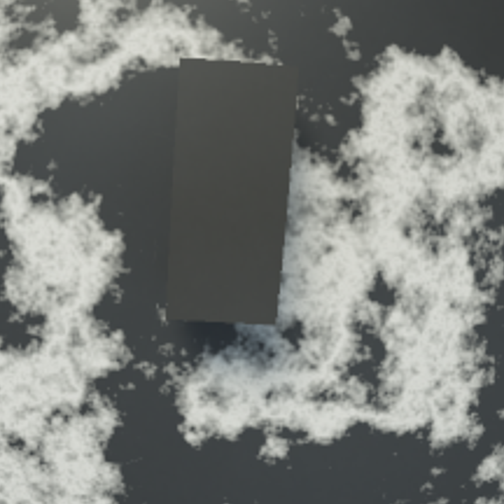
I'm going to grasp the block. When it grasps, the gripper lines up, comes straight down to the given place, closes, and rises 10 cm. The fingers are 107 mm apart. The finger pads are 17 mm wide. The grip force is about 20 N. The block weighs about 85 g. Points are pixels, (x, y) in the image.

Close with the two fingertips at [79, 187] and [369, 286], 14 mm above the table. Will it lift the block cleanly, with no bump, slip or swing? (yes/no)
yes
